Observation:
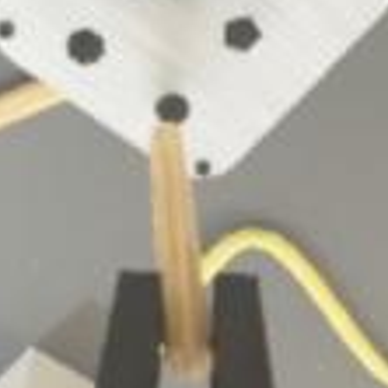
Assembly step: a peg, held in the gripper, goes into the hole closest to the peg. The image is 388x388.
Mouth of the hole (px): (172, 110)
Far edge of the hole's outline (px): (172, 126)
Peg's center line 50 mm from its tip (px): (180, 274)
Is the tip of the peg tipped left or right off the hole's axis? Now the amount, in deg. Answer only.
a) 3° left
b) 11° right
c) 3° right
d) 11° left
a
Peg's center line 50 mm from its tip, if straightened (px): (165, 272)
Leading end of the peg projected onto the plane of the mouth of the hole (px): (166, 113)
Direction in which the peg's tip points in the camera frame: [-0.07, -0.57, 0.82]
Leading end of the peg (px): (166, 138)
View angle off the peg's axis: 30°
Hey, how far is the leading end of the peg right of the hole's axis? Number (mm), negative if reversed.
-1
